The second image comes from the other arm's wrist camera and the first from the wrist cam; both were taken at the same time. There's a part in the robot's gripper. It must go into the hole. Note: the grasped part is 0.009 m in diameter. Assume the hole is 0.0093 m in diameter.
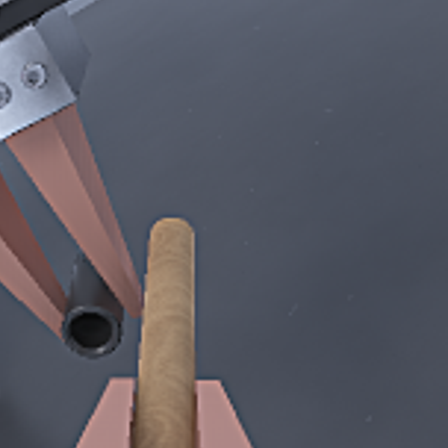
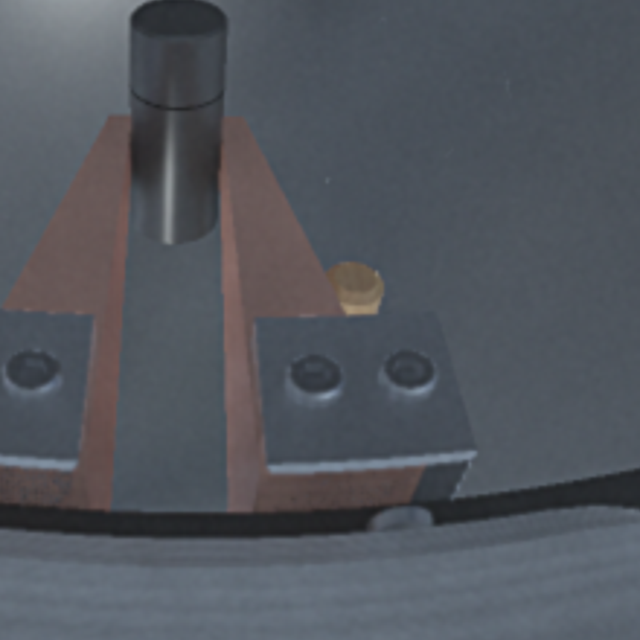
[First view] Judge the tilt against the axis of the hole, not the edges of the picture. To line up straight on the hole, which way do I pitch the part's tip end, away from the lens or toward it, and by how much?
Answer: Away from the lens, 3.4°
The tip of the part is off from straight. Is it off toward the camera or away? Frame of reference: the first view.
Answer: toward
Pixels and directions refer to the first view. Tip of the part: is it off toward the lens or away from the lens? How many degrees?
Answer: Toward the lens, 3.4°
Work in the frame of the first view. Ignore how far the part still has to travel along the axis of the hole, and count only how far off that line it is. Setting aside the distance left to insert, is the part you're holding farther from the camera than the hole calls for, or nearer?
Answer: Nearer
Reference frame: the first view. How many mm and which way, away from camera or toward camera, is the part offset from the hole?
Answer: 25.6 mm toward the camera.
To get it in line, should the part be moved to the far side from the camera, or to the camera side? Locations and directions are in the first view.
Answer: To the far side from the camera, 25.6 mm.
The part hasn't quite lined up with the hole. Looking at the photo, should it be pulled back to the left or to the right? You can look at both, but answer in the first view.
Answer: It should be pulled back to the left.
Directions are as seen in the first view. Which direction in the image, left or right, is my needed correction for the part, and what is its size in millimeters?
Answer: Left, 15.3 mm
